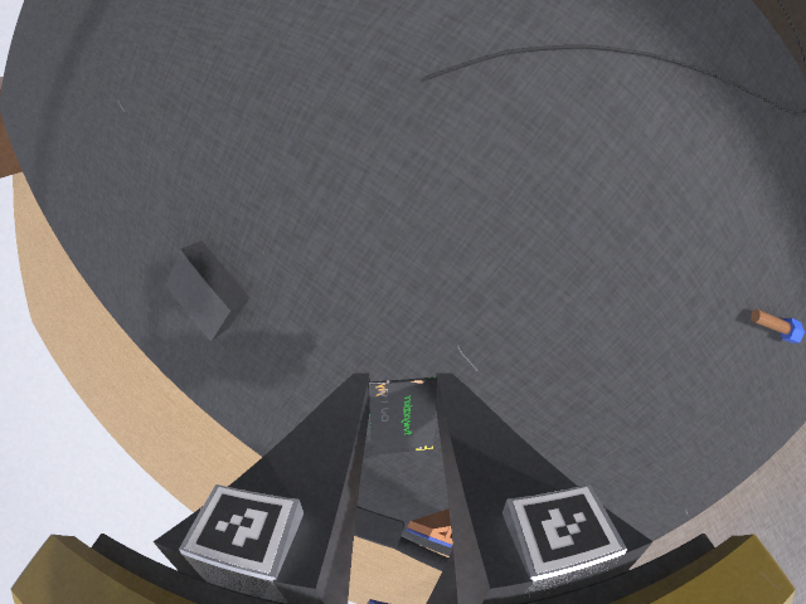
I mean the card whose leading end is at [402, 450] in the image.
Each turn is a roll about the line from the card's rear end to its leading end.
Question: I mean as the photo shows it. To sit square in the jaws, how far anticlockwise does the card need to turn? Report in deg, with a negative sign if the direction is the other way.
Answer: -10.0
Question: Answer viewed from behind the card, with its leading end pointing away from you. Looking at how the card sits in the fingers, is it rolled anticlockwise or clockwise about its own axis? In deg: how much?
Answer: 10.0 deg anticlockwise
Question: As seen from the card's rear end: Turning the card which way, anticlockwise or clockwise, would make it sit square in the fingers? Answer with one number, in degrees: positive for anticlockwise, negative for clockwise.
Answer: -10.0
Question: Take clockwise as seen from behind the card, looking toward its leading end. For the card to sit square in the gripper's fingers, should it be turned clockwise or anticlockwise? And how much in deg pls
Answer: 10.0 deg clockwise
